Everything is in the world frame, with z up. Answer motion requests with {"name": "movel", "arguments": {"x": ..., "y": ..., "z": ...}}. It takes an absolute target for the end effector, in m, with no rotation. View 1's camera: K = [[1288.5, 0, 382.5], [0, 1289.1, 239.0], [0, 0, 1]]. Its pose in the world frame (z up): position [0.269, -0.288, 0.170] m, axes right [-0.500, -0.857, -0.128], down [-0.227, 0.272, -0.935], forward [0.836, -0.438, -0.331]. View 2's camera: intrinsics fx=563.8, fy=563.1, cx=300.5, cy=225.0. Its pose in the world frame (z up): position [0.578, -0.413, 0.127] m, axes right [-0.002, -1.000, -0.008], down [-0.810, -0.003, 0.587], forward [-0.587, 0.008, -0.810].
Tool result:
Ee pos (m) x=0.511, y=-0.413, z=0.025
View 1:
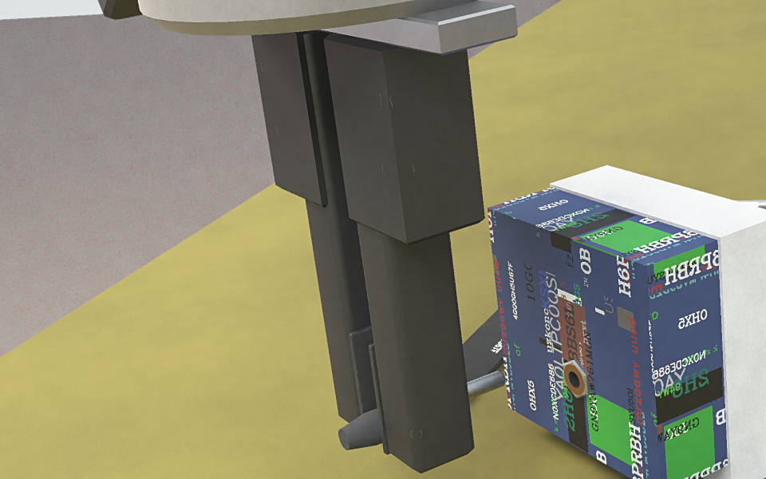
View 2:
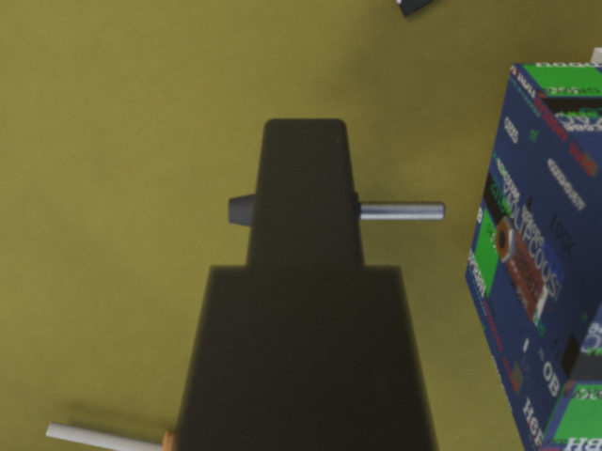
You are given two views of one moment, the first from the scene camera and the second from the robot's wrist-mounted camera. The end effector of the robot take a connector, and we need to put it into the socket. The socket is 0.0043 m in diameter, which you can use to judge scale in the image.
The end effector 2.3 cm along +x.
{"name": "movel", "arguments": {"x": 0.534, "y": -0.413, "z": 0.025}}
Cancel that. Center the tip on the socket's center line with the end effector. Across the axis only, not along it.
{"name": "movel", "arguments": {"x": 0.502, "y": -0.413, "z": 0.023}}
